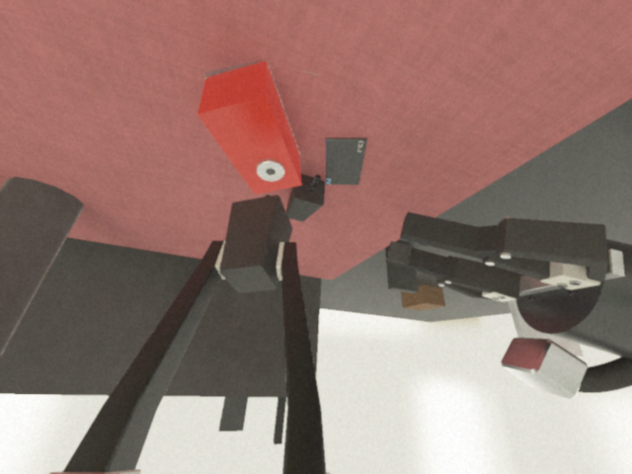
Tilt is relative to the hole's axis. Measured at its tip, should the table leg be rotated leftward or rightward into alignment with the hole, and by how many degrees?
Leftward, 7.6°

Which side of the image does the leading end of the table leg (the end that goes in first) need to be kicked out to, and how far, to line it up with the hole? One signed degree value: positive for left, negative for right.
7.6°

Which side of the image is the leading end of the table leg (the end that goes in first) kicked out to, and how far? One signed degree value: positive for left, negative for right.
-7.6°

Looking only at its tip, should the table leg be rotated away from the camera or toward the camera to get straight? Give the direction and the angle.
Toward the camera, 13.6°

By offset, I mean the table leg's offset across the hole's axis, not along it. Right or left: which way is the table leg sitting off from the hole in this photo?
left

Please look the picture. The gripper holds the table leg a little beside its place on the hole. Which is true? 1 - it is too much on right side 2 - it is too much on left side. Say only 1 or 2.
2

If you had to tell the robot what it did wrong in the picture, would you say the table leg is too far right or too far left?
I'd say it's too far left.
